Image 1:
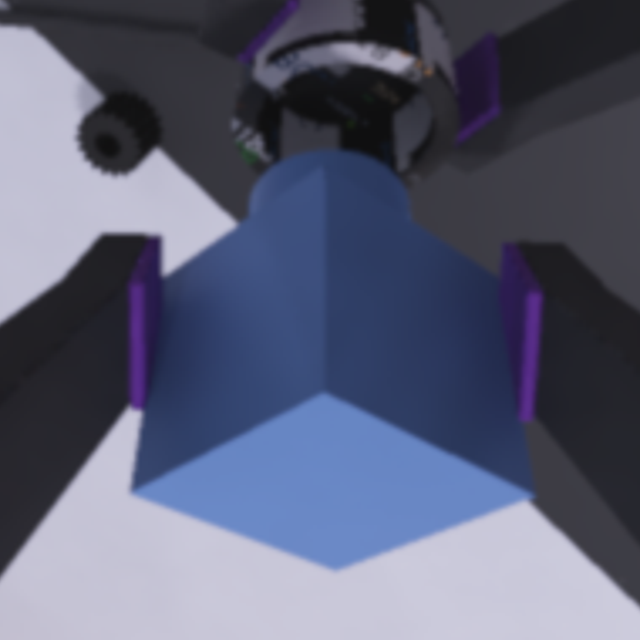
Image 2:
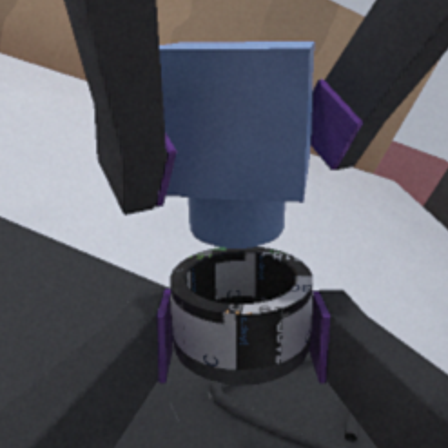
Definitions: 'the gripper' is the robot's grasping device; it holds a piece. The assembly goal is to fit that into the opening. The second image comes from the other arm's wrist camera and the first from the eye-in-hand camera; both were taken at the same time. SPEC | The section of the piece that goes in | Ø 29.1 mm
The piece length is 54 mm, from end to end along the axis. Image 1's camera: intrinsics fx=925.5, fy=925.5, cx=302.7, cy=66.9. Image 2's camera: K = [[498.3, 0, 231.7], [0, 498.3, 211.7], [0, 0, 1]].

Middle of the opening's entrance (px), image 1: [345, 129]
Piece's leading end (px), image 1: [329, 200]
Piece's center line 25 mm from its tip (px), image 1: [330, 319]
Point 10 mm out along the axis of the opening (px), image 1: [346, 169]
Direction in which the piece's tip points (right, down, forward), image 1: [0.02, -0.67, 0.74]
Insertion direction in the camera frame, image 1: [0.02, -0.67, 0.74]
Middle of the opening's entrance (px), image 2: [241, 274]
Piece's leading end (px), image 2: [237, 229]
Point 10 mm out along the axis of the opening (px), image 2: [240, 244]
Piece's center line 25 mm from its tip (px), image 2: [236, 149]
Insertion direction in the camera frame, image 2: [0.01, 0.93, 0.36]
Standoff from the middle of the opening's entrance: 11.8 mm
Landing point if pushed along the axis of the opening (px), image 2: [237, 263]
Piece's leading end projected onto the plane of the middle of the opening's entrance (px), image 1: [328, 153]

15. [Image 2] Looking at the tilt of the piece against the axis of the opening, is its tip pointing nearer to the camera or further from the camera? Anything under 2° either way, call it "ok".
ok

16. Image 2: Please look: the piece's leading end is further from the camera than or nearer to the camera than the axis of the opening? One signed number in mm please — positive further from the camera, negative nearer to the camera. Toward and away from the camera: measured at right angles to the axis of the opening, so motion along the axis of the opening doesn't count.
7.3

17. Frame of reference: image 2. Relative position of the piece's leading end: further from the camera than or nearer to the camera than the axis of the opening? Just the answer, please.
Further

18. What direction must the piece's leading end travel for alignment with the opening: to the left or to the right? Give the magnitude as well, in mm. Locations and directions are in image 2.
1.1 mm right

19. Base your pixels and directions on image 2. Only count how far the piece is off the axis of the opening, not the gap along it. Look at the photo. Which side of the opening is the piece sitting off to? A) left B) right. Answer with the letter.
A

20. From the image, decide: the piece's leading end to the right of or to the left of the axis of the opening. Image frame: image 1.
Left

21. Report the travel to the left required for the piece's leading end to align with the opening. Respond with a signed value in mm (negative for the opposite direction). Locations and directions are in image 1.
-3.3
